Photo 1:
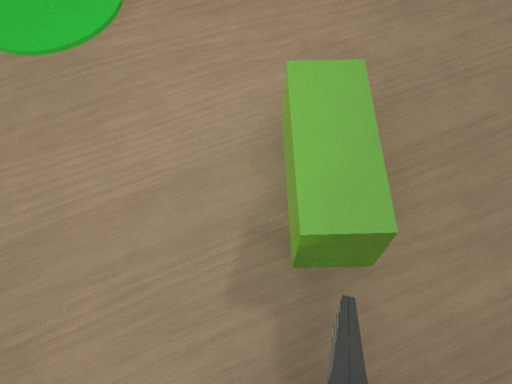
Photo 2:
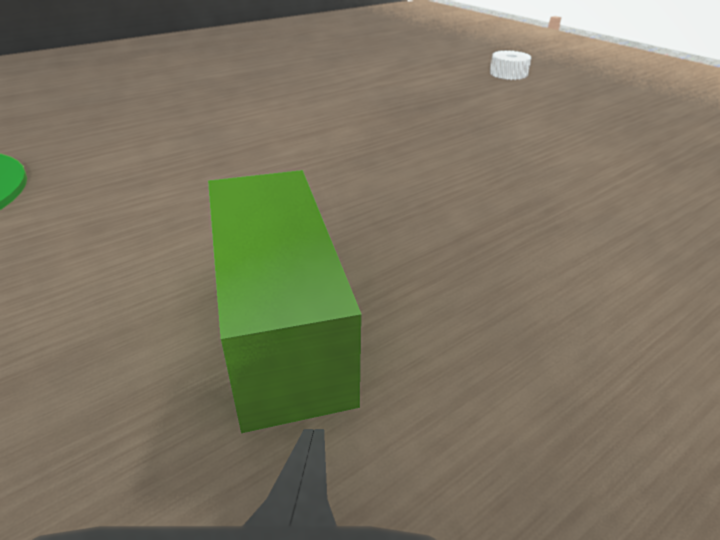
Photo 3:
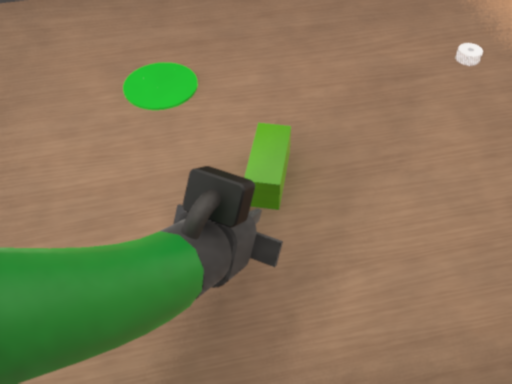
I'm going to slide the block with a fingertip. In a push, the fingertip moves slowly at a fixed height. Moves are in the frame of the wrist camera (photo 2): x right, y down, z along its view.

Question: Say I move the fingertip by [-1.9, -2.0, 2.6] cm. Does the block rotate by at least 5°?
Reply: Yes
